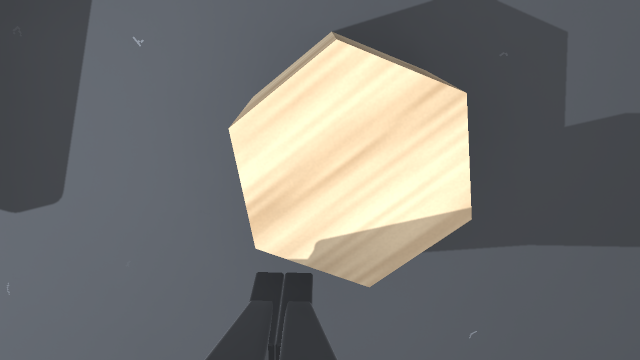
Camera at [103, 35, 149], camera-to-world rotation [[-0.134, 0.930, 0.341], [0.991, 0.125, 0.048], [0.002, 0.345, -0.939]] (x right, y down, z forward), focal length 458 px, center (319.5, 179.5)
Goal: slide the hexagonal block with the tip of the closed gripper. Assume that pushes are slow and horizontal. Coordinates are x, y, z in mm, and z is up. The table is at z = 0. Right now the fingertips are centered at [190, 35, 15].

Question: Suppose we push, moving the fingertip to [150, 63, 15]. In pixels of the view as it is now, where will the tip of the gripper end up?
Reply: [387, 183]

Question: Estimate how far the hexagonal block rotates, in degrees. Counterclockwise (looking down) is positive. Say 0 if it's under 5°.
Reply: 30

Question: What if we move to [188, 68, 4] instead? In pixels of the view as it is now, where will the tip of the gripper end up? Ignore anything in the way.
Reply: [376, 272]

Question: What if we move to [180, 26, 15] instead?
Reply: [261, 252]
